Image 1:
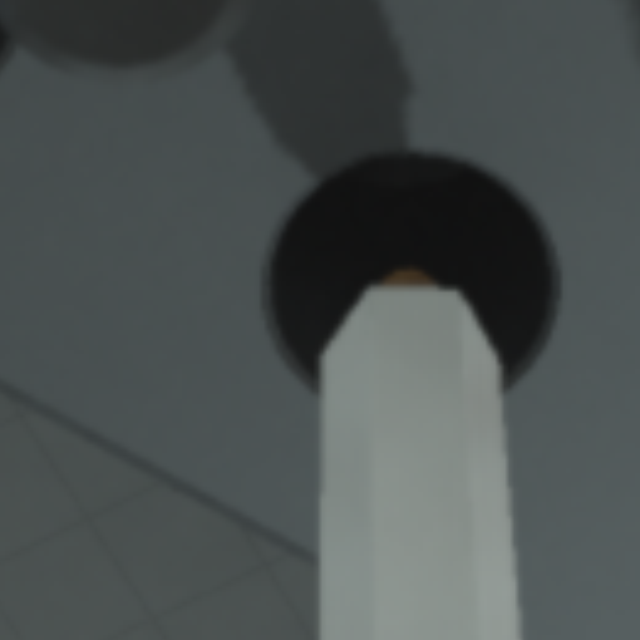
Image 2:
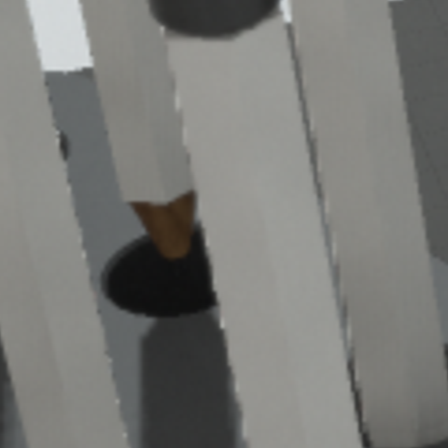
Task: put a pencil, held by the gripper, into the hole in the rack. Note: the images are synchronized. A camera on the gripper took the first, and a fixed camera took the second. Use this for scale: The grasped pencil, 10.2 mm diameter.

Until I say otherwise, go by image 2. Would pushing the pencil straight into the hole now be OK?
Yes. It's lined up and straight, so guide it straight in.
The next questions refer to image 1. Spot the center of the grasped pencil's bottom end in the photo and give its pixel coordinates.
(407, 272)
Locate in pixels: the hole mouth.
(410, 289)
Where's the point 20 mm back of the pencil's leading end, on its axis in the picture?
(412, 415)
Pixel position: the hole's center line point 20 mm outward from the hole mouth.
(415, 433)
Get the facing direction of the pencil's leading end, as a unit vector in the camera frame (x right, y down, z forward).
[0.00, -0.50, 0.86]
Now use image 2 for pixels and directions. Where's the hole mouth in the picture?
(182, 268)
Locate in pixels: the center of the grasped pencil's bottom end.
(180, 273)
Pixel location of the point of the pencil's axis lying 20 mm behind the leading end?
(147, 119)
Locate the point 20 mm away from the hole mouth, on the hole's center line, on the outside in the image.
(150, 114)
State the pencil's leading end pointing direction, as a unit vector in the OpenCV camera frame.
[0.13, 0.85, 0.51]
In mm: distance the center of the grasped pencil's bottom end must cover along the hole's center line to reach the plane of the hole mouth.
0.2 mm
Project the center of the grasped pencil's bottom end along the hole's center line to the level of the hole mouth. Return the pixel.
(180, 275)
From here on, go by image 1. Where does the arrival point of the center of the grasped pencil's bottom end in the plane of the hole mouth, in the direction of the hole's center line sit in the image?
(407, 271)
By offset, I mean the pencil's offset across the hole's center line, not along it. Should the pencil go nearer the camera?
No
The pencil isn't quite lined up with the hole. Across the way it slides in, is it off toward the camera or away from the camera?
toward
